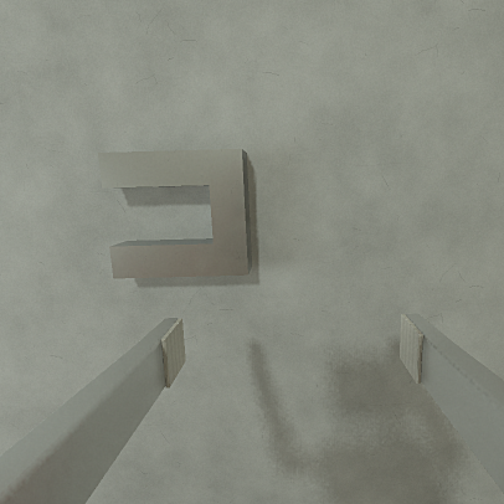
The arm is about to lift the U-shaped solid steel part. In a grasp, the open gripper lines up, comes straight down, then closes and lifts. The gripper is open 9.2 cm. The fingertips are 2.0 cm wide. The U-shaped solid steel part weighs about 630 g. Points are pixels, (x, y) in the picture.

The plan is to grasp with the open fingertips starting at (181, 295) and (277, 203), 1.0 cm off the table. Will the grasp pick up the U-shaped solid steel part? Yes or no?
No
